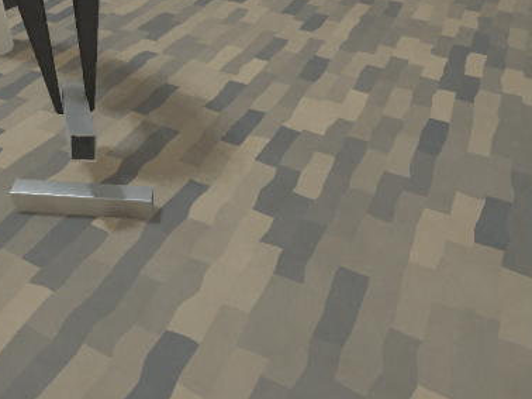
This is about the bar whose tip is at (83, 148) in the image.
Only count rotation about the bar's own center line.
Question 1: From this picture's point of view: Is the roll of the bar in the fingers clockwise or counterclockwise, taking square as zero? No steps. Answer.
clockwise
